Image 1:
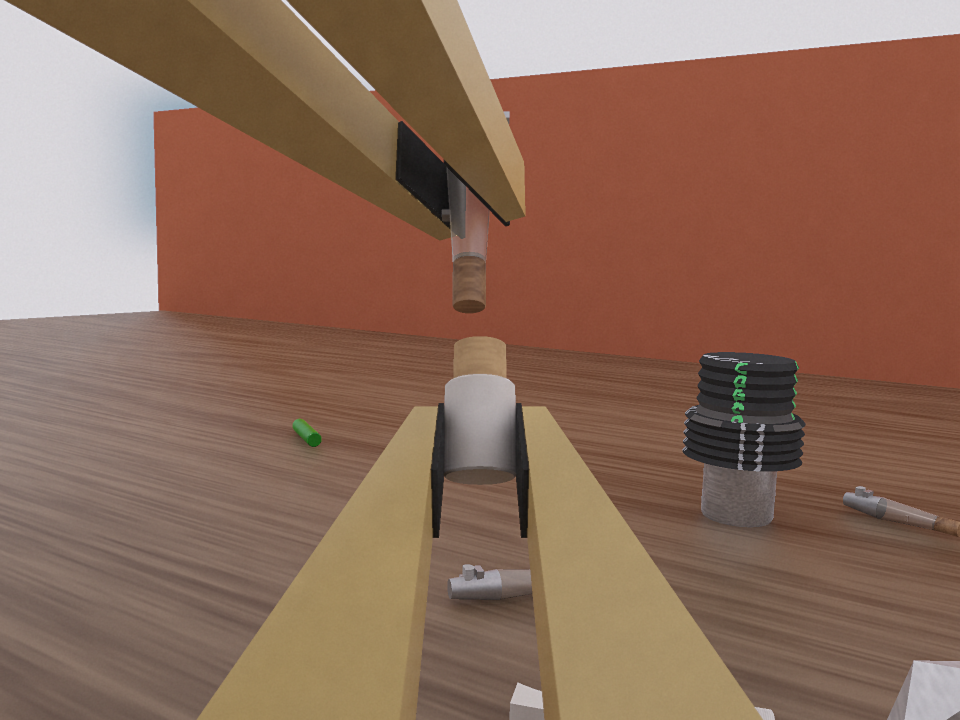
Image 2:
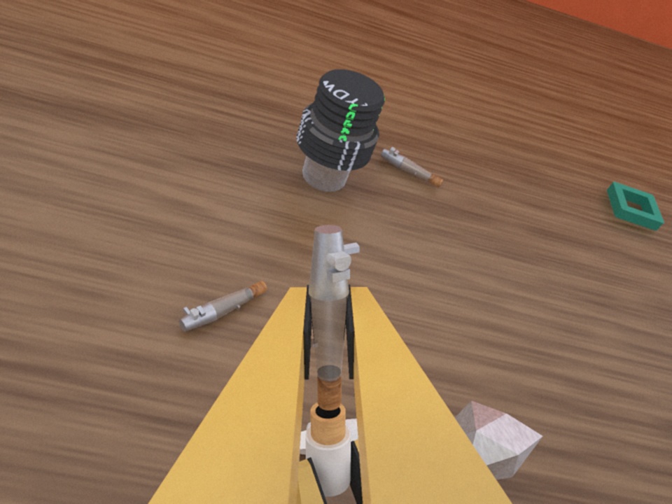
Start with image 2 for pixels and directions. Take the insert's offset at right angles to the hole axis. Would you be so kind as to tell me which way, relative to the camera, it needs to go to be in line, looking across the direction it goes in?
Away from the camera

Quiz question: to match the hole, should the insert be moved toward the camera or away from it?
Away from it
